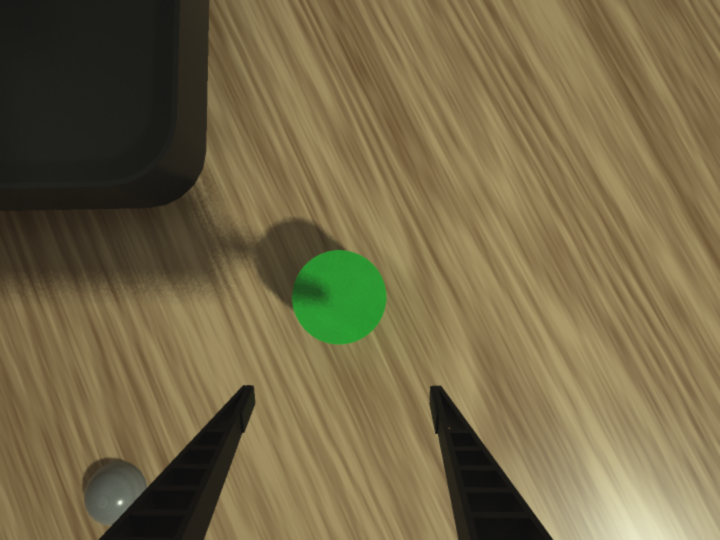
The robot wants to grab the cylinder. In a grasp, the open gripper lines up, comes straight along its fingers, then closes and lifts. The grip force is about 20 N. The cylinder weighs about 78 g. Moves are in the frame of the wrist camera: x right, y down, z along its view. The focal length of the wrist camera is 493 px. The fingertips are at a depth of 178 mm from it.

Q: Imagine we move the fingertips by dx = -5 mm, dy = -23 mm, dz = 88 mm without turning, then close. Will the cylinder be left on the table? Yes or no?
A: No
